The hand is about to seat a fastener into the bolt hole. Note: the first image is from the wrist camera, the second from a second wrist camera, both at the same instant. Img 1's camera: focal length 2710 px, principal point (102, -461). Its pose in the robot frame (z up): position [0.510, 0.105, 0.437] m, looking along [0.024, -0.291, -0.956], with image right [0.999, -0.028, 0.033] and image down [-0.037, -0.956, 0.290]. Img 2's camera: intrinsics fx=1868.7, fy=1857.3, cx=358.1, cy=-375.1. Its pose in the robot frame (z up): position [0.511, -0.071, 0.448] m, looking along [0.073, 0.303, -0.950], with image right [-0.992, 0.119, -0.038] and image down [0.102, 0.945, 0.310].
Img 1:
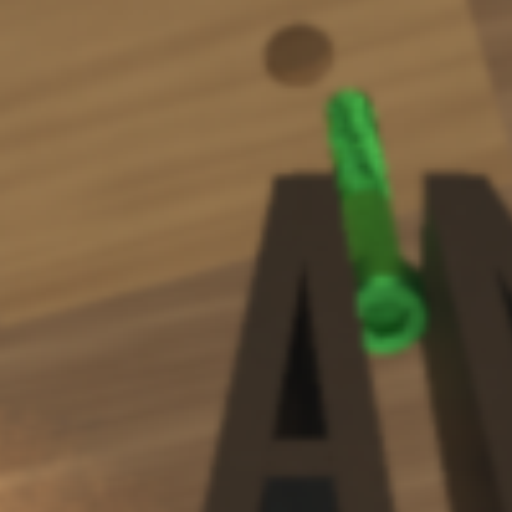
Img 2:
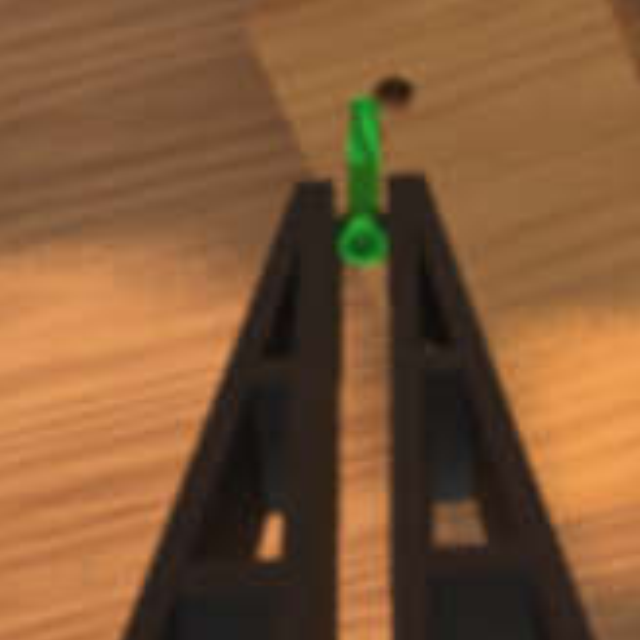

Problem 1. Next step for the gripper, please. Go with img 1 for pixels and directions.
Swing the fastener's tail end 2° to the right, pivoting on its tip. Shift the fastener 2.2 mm to the left and 2.0 mm toward the viewer. Then guide it straight in.
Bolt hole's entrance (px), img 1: (298, 55)
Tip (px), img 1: (349, 109)
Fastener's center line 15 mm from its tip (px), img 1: (373, 250)
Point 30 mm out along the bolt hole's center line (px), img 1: (360, 341)
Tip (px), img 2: (364, 108)
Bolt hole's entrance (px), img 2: (394, 95)
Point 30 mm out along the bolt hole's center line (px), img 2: (386, 297)
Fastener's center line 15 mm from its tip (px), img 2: (363, 201)
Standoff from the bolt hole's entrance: 4.1 mm
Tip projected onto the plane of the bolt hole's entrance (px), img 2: (365, 84)
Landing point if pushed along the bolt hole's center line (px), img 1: (341, 76)
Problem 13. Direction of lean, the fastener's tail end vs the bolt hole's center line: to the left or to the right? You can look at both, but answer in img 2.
Right
